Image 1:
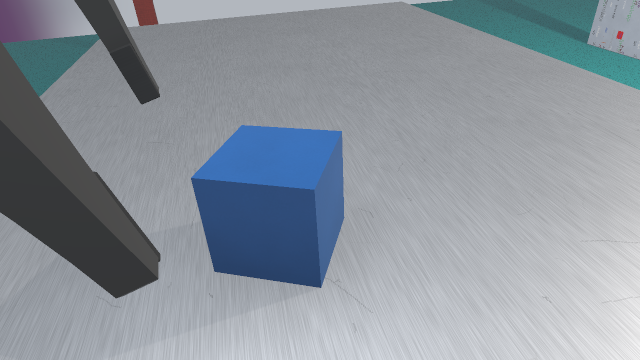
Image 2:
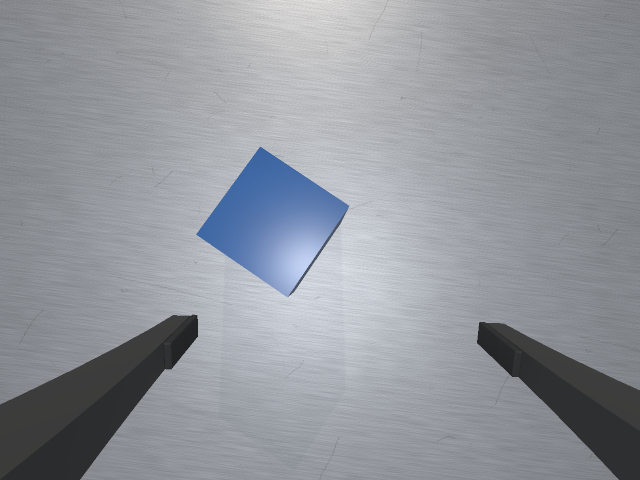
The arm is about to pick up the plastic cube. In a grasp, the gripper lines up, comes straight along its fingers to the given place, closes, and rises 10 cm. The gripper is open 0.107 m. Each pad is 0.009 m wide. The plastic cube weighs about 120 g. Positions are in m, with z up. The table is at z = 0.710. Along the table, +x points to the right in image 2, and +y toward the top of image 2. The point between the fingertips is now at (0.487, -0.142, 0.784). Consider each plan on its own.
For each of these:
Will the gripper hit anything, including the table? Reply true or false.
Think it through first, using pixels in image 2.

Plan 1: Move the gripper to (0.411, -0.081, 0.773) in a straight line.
Path of the gripper's tip: (338, 328) to (159, 180)
Height above the table: 0.074 m to 0.063 m
Nothing is in the way.
Answer: false

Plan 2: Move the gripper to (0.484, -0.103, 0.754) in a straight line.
Path of the gripper's tip: (338, 328) to (327, 236)
Height above the table: 0.074 m to 0.044 m
After 0.040 m, a finger hits the plastic cube at (213, 245).
Answer: true

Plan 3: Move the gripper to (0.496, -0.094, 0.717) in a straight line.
Path of the gripper's tip: (338, 328) to (344, 229)
Height above the table: 0.074 m to 0.007 m
After 0.041 m, a finger hits the plastic cube at (232, 257).
Answer: true

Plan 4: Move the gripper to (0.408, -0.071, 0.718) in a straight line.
Path of the gripper's tip: (338, 328) to (199, 191)
Height above the table: 0.074 m to 0.008 m
After 0.080 m, a finger hits the plastic cube at (338, 222).
Answer: true
